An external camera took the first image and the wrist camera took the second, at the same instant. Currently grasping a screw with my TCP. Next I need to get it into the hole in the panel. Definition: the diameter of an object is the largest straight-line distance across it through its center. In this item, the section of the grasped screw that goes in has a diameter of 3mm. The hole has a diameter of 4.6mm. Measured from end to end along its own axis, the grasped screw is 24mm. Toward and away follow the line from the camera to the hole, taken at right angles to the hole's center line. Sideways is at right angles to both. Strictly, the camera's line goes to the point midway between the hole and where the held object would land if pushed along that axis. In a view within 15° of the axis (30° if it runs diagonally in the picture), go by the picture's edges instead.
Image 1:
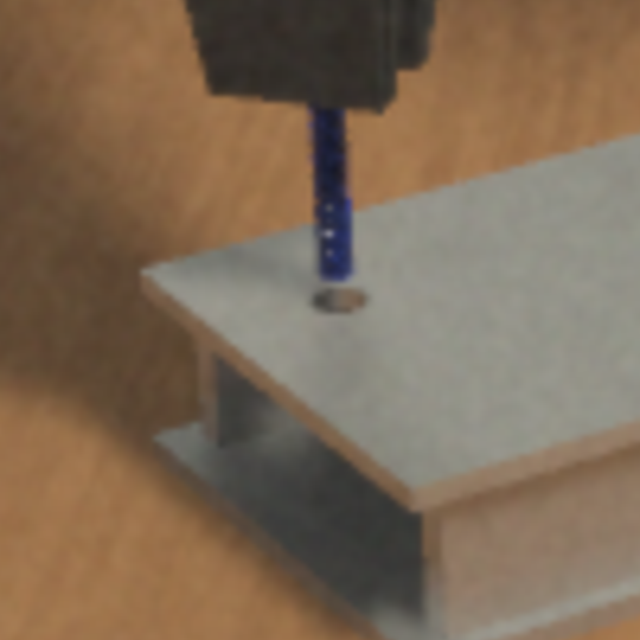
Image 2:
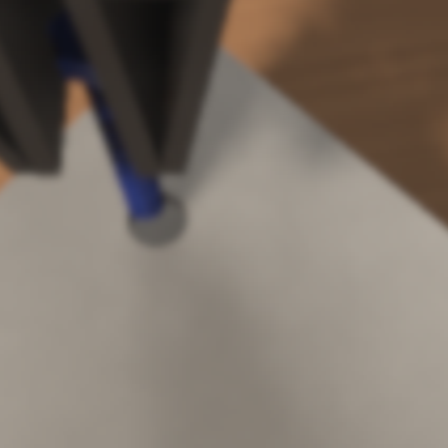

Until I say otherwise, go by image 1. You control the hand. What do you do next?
It's lined up and straight, so guide it straight in.
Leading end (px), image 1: (336, 274)
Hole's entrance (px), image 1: (339, 300)
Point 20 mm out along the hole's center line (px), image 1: (326, 67)
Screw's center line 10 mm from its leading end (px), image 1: (329, 157)
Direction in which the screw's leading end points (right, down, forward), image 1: [0.00, 0.87, 0.50]
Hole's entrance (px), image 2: (157, 219)
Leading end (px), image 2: (146, 203)
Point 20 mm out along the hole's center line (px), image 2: (111, 83)
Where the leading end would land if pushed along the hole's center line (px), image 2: (151, 219)
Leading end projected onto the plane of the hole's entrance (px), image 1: (337, 303)
